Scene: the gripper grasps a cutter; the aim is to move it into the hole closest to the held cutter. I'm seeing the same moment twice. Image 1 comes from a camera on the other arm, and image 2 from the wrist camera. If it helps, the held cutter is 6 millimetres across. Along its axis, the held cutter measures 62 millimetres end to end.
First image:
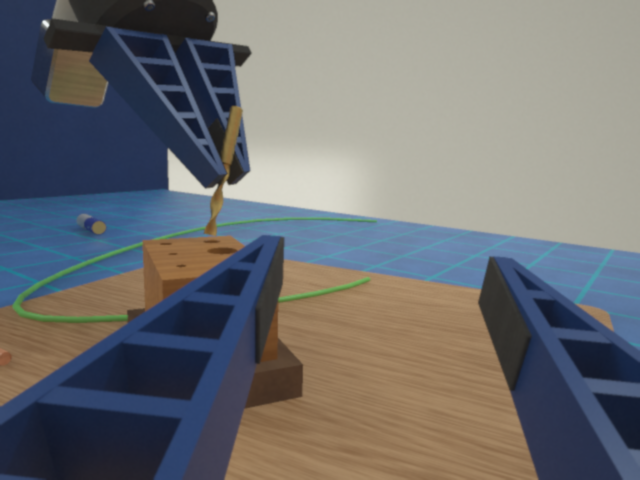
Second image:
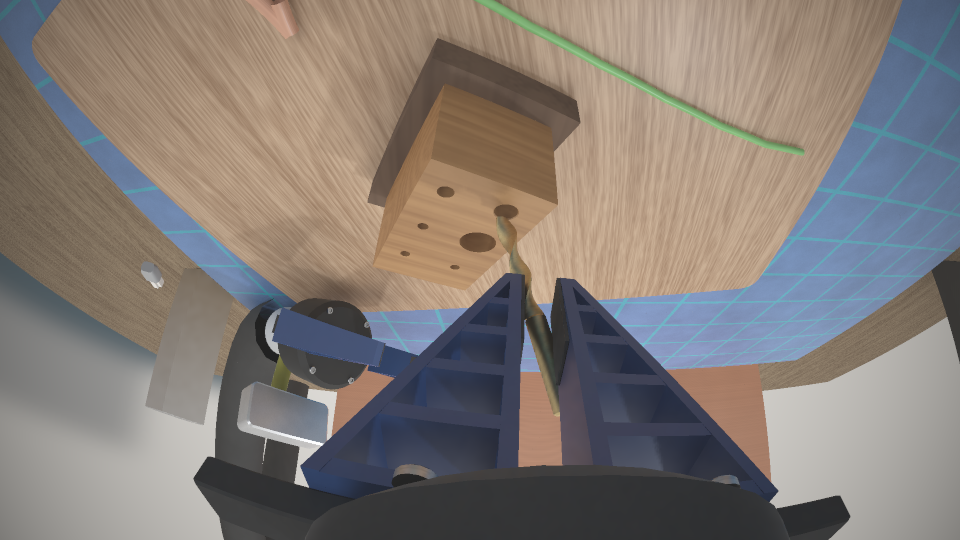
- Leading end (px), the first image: [209, 235]
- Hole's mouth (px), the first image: [211, 241]
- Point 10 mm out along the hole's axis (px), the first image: [211, 220]
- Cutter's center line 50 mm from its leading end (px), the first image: [231, 132]
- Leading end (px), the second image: [502, 220]
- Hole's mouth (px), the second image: [506, 212]
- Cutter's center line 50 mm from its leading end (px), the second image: [551, 371]
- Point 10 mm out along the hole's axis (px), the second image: [505, 238]
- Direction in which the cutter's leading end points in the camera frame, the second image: [-0.24, -0.85, 0.47]
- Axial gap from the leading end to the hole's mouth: 3.2 mm
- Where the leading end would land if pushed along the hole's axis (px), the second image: [502, 211]
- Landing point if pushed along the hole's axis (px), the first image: [209, 241]
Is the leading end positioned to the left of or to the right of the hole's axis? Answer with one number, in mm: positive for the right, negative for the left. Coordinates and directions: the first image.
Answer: -0.9
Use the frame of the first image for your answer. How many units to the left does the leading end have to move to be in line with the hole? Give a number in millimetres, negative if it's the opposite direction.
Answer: -0.9
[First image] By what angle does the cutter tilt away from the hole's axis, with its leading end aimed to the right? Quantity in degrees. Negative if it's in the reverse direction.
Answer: -12
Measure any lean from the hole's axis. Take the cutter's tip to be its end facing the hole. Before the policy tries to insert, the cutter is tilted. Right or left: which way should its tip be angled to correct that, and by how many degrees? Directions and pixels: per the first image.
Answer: Right, 12 degrees
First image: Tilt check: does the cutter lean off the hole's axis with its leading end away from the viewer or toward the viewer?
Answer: Toward
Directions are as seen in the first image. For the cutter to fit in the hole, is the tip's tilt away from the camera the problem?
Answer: No
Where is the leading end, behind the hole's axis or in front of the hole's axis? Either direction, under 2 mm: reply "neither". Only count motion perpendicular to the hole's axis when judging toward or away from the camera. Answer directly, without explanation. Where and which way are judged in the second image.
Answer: neither
